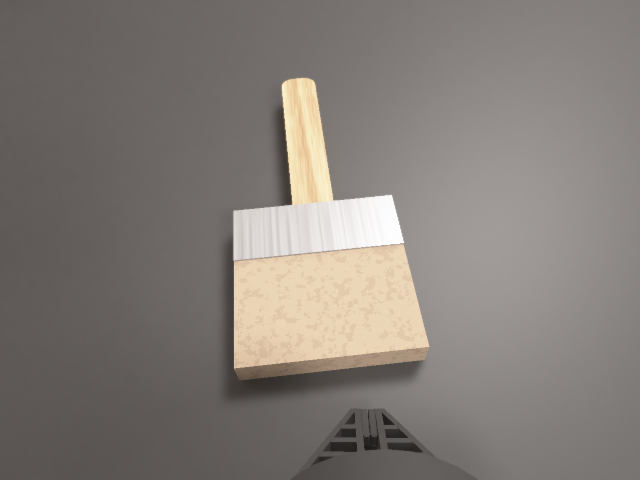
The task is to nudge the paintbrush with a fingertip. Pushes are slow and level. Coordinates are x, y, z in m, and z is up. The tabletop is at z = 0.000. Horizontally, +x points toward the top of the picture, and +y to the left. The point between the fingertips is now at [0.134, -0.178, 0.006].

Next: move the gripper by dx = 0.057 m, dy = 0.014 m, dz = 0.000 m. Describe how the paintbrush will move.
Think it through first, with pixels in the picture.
The push goes from [367, 413] to [325, 272].
In the picture, it goes mostly up.
The center of mass is at [316, 230].
The push's line passes through the center of mass.
Pushing up, through the center of mass, slides it with almost no turn.
Answer: It slides along with almost no turn.

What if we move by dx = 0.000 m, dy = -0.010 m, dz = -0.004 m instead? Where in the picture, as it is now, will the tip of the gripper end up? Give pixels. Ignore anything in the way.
[396, 416]

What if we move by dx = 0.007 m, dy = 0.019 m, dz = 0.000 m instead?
[312, 392]
